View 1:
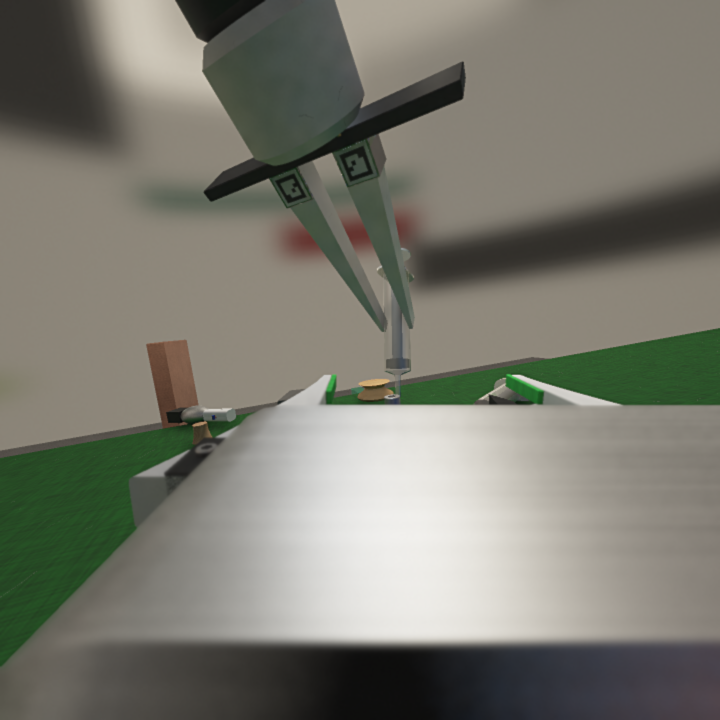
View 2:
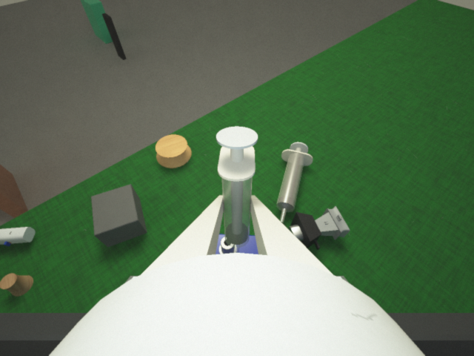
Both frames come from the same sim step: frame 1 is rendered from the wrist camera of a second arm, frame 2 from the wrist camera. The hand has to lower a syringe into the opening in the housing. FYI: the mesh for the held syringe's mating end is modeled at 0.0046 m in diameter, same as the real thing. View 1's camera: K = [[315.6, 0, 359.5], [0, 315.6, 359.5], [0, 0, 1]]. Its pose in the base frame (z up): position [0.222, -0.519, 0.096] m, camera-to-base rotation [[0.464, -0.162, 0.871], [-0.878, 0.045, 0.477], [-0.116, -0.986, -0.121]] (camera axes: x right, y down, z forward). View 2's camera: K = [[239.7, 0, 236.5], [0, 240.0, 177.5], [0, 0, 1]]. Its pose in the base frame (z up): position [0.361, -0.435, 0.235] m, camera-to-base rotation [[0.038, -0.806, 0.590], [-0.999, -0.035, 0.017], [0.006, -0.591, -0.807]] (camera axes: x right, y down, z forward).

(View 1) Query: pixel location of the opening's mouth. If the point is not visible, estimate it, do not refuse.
(391, 396)
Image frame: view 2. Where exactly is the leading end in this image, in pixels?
(237, 251)
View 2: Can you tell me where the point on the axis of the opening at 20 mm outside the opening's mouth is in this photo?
(226, 232)
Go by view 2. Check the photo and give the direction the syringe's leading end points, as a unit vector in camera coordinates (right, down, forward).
[0.00, 0.78, 0.62]
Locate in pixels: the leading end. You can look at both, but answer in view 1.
(398, 397)
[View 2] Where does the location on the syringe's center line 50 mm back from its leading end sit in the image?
(237, 209)
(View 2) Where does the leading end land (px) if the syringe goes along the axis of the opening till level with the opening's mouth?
(236, 252)
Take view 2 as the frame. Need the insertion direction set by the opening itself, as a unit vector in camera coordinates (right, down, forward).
[-0.01, 0.59, 0.81]
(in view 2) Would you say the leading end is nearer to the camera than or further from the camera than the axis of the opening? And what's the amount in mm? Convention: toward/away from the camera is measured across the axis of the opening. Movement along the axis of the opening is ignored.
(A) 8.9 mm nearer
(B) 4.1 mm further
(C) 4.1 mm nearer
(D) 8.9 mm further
A
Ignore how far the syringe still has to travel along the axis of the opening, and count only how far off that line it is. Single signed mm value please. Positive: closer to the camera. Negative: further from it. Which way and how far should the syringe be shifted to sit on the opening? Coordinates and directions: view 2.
-8.9
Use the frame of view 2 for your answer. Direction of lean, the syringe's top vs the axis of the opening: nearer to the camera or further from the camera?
further
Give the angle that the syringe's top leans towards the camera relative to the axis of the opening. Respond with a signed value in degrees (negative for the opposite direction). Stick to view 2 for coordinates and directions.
-15
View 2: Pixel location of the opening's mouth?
(227, 242)
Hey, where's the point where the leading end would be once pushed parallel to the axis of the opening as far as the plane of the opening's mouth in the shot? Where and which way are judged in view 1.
(398, 399)
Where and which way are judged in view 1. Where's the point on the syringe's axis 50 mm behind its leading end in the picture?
(396, 329)
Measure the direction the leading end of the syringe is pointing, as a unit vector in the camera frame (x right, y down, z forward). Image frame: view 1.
[0.00, 0.99, -0.12]
